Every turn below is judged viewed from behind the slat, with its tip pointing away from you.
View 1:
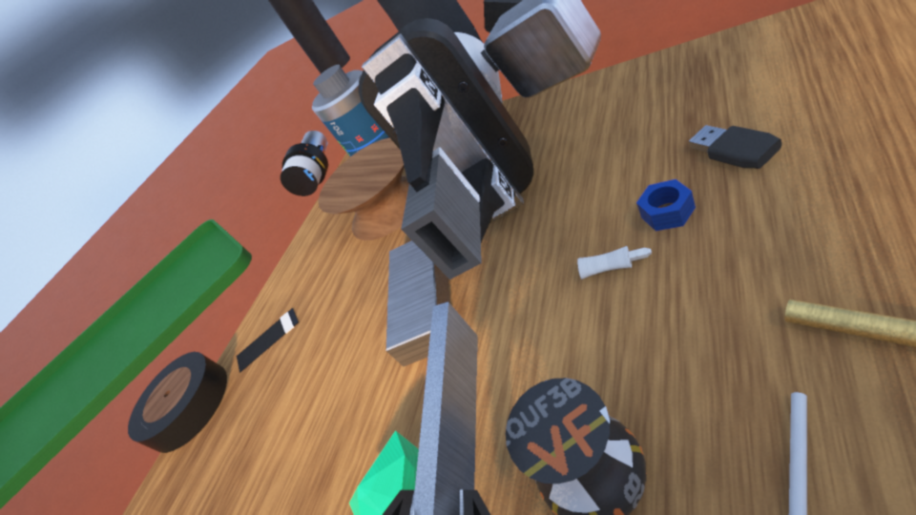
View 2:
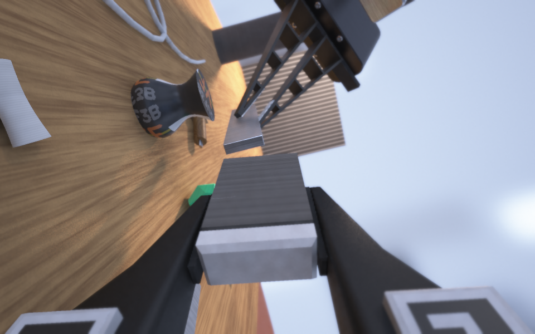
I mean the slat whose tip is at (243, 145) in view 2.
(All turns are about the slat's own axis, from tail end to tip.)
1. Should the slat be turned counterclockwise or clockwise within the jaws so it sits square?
Clockwise
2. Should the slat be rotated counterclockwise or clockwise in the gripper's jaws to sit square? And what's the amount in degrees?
Clockwise, 28°
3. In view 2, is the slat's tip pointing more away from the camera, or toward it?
Toward
